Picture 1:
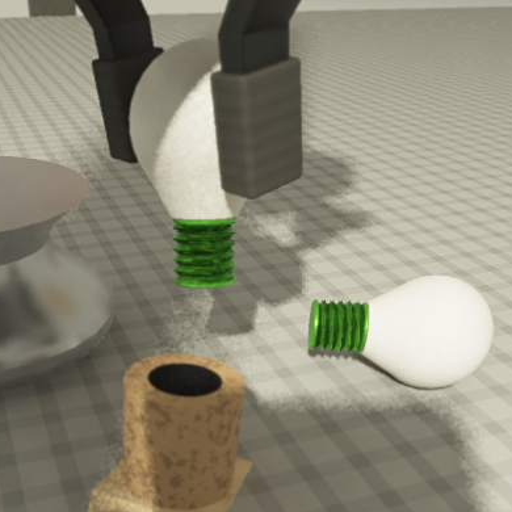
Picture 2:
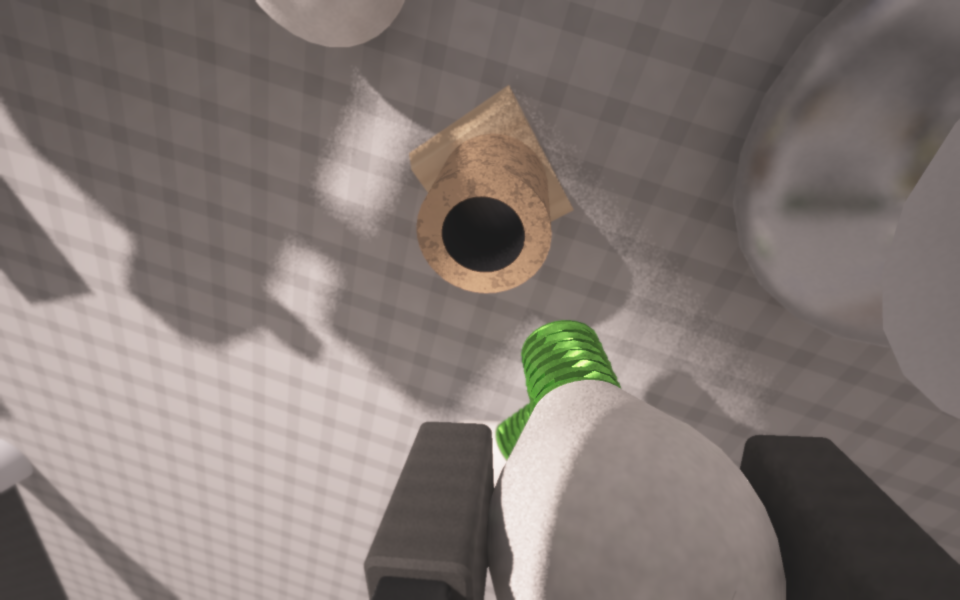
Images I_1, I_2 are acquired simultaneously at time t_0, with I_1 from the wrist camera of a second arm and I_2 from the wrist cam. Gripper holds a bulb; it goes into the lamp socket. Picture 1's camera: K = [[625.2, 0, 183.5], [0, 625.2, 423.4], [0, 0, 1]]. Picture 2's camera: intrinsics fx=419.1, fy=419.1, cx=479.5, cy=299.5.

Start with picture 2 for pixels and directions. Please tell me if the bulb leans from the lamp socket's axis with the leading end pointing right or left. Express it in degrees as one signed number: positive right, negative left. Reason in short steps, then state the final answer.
Leading end at [559, 349]
30 mm back along its center line: [615, 526]
If it were straight, that would be at [572, 524]
The difference has a component of 43.7 px right
At about 9.0 px/mm, that's 43.7 / 9.0 = 4.9 mm
Its rear end leans asin(4.9 / 30) = 9° that way, so its leading end points left
Answer: -9
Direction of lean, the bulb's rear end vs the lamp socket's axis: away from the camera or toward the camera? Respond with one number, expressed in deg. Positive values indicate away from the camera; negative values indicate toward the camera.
0
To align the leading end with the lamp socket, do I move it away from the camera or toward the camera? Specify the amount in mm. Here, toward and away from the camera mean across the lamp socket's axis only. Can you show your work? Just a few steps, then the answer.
Picture 2: leading end at [559, 349], lamp socket at [483, 236]
Picture 1: leading end at [204, 283], lamp socket at [185, 379]
Let g be the gap along the axis, d the offset away from picture 2's camera, and s the offset to the right in picture 2
s ≈ 14.5 mm
In picture 2 it looks 15.9 mm out along the axis: 0.45 g + 0.87 d - 0.18 s = 15.9
In picture 1 it looks 21.4 mm out along the axis: 0.9 g + 0.27 d + 0.36 s = 21.4
Solving: g = 13.7 mm, d = 14.2 mm
Answer: toward, 14.2 mm
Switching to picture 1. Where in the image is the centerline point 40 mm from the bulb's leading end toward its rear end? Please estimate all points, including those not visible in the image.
[203, 77]
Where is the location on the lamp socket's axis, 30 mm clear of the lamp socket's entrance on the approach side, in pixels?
[197, 230]
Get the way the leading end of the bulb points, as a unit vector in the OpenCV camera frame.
[0.02, 0.92, 0.39]
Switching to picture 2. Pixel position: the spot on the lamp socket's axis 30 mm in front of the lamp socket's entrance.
[459, 343]
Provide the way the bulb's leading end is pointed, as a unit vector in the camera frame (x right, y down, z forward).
[-0.06, -0.58, 0.82]
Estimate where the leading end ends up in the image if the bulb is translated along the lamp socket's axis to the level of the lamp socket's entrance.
[555, 302]
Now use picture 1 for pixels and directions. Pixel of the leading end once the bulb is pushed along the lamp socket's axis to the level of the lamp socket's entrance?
[199, 341]
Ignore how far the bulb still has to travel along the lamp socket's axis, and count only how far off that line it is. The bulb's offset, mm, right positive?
2.3 mm
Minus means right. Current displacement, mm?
-2.3 mm
